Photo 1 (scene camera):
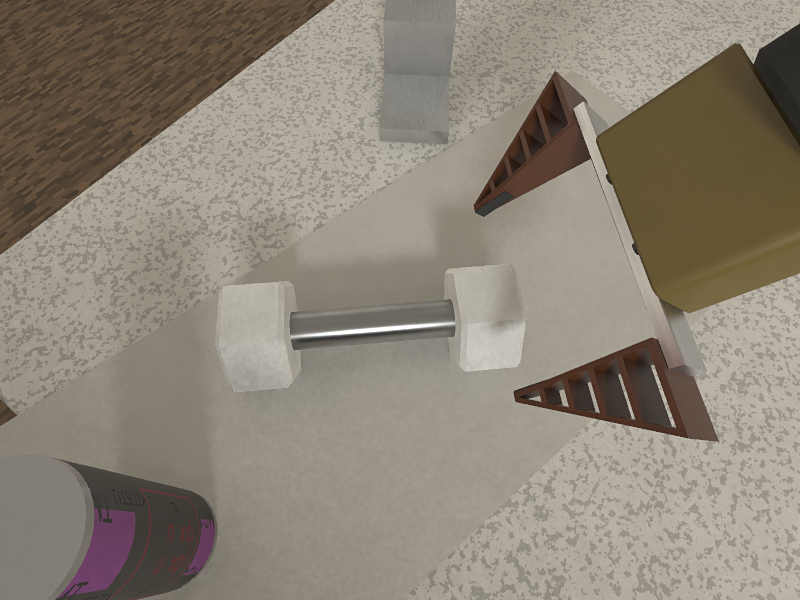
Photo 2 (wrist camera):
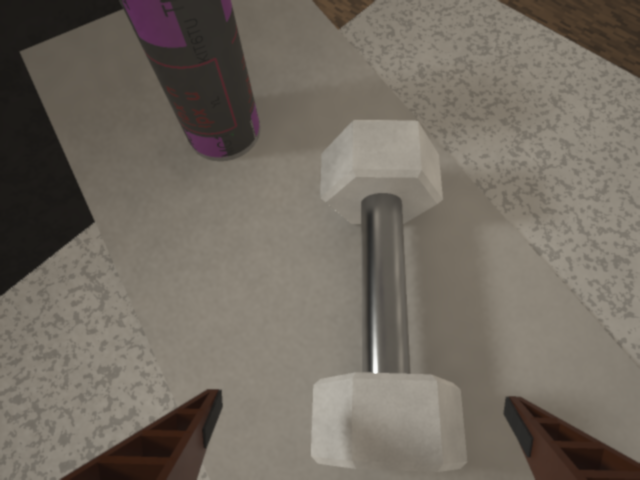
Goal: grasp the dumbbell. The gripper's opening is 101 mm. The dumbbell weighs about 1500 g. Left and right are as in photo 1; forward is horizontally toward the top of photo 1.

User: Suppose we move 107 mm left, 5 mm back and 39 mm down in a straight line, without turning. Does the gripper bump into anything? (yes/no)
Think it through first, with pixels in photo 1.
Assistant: Path of the gripper's tip: (496, 295) to (299, 331)
Height above the table: 91 mm to 52 mm
Nothing is in the way.
Answer: no
